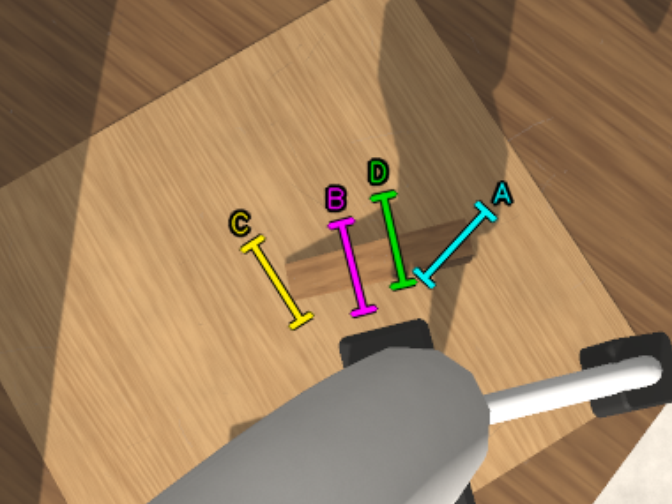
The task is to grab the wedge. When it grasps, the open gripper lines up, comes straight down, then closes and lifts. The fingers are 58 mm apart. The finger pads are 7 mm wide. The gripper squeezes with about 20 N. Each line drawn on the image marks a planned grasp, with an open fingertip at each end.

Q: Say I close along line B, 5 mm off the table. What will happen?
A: It's held firmly, and lifts cleanly.
